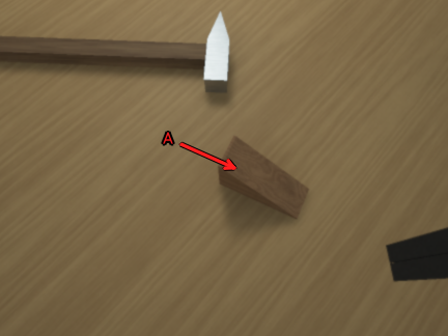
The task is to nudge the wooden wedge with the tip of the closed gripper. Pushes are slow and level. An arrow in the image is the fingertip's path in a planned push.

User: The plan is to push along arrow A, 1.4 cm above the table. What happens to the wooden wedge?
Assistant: It slides along with almost no turn.

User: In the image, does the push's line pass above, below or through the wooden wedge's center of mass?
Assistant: Through it

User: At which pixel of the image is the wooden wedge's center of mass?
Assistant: (254, 176)
